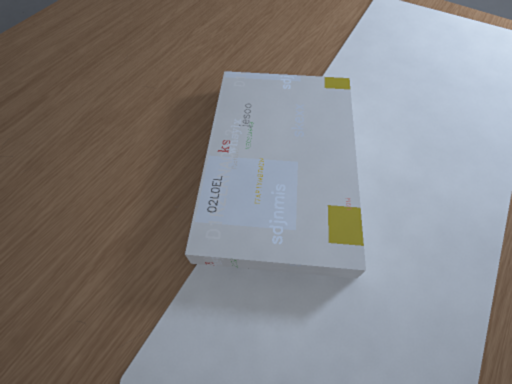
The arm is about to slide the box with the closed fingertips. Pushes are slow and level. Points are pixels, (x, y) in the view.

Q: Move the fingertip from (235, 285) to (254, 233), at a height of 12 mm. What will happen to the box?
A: It slides along with almost no turn.
